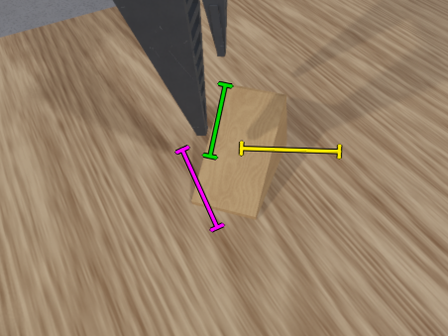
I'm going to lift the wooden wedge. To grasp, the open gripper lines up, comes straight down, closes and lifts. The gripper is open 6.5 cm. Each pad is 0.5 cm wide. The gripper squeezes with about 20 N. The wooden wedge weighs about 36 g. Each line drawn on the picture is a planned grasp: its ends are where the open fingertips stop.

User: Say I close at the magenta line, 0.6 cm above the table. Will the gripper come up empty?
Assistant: Yes
